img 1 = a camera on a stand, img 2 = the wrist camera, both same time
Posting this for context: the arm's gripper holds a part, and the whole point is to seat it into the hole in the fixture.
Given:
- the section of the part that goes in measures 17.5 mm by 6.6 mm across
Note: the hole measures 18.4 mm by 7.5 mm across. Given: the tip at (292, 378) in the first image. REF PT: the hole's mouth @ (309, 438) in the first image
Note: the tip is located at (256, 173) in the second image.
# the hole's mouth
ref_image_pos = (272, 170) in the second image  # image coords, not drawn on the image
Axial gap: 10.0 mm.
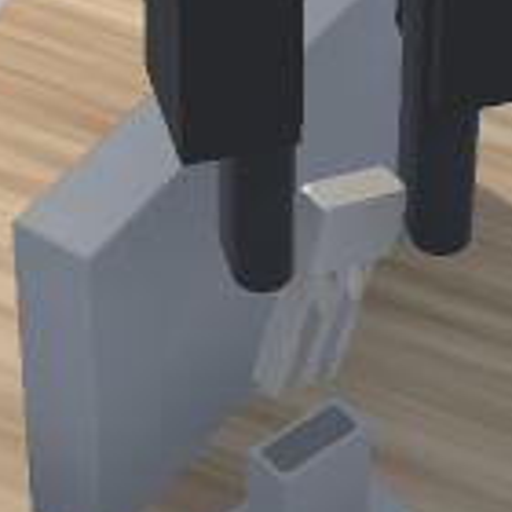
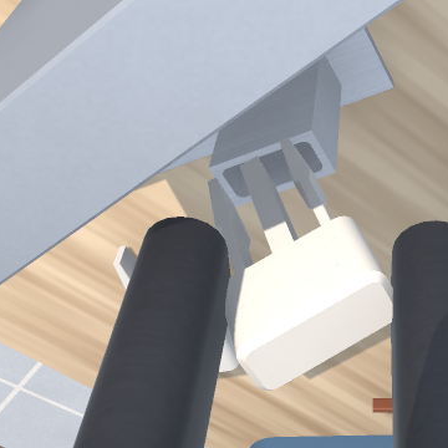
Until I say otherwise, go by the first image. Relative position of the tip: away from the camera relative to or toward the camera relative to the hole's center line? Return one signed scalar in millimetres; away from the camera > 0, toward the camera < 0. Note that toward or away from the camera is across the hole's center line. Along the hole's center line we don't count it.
+6.3
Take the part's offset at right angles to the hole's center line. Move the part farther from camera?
No
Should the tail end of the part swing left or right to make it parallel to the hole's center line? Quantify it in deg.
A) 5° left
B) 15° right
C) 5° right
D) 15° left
D
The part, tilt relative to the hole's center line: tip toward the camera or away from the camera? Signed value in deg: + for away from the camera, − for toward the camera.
-13
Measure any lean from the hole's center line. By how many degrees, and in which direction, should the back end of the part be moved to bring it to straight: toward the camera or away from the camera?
13°, toward the camera
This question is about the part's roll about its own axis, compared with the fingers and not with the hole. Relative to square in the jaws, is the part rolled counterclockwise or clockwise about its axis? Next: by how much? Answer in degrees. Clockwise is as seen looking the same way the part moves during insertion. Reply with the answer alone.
Counterclockwise, 25°
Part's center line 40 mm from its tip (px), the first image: (352, 204)
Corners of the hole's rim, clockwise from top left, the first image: (258, 451), (333, 403), (359, 426), (284, 475)
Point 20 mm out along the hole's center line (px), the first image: (310, 368)
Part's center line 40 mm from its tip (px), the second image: (314, 316)
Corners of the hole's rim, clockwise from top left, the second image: (219, 171), (307, 139), (325, 169), (239, 199)
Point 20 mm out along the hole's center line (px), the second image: (260, 243)
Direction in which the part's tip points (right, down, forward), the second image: [-0.31, -0.42, 0.85]
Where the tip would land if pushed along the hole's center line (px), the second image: (263, 140)
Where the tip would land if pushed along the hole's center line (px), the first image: (292, 413)
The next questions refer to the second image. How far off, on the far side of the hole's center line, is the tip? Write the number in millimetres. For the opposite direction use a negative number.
-6.6
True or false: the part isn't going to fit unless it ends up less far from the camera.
False
